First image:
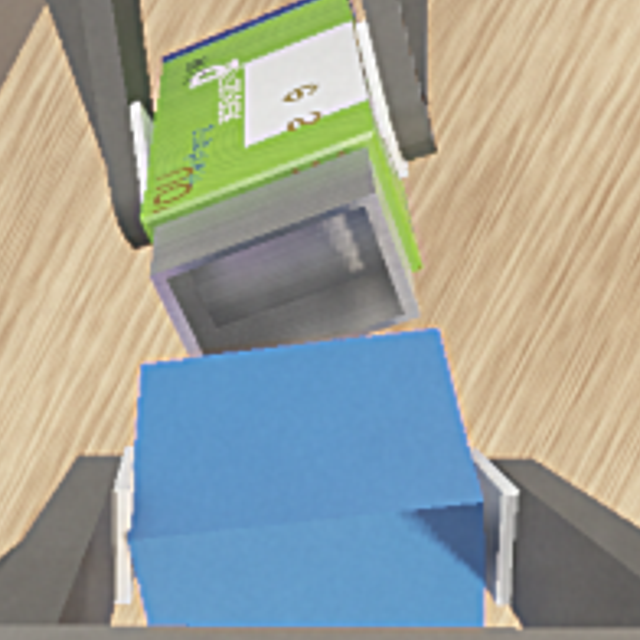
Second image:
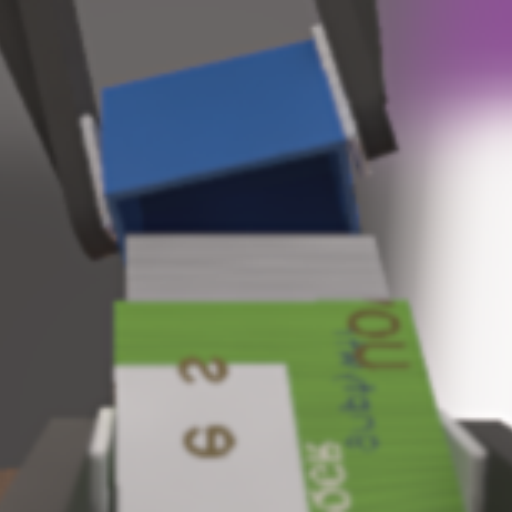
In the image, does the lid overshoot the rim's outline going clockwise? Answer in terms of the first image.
Yes.
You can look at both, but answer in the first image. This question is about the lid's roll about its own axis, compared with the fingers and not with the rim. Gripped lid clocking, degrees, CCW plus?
+9°
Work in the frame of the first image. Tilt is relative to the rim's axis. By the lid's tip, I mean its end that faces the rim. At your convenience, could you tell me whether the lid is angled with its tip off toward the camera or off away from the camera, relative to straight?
Toward
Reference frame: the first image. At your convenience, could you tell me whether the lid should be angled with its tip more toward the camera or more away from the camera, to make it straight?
Away
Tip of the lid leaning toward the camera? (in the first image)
Yes
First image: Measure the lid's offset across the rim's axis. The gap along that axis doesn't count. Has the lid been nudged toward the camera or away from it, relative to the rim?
Away from it
